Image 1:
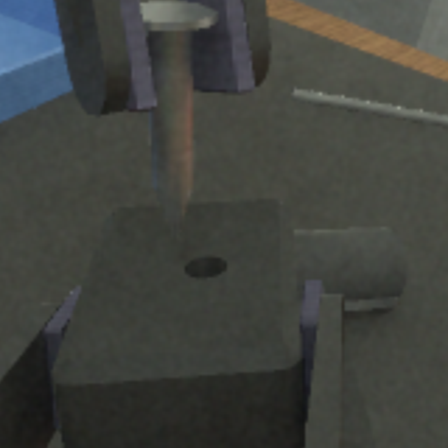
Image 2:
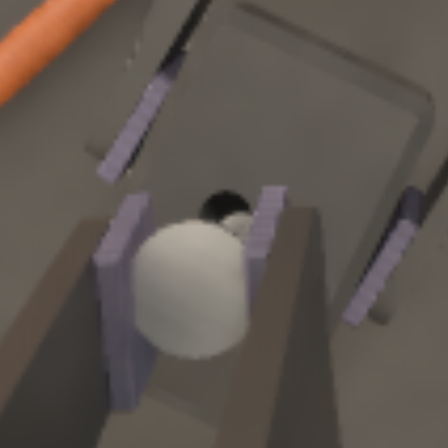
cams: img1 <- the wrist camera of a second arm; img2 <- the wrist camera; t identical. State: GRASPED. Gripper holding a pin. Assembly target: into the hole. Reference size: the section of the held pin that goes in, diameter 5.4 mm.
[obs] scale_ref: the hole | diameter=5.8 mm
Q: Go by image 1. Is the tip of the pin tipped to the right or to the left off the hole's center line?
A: left
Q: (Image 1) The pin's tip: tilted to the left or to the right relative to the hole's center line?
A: left
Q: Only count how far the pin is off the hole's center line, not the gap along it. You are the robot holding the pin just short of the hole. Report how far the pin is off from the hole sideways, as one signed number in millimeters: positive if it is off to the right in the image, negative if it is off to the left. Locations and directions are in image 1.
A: -3.6 mm
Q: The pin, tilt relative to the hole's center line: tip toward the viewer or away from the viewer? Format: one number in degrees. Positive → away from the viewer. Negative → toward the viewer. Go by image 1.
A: -1
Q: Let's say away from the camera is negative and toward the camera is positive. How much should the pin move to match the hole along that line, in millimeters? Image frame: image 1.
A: -1.5 mm
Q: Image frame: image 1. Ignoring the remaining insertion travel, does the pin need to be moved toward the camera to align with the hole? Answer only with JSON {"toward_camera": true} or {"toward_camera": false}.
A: {"toward_camera": false}
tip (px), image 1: (175, 237)
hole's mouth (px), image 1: (205, 267)
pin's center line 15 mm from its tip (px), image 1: (171, 128)
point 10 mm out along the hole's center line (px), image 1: (199, 200)
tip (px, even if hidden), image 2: (255, 224)
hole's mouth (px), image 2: (225, 216)
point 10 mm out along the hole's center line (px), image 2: (213, 234)
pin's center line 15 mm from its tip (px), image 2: (227, 254)
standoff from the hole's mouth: 5.7 mm
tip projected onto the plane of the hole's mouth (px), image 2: (260, 214)
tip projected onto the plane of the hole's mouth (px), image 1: (179, 275)
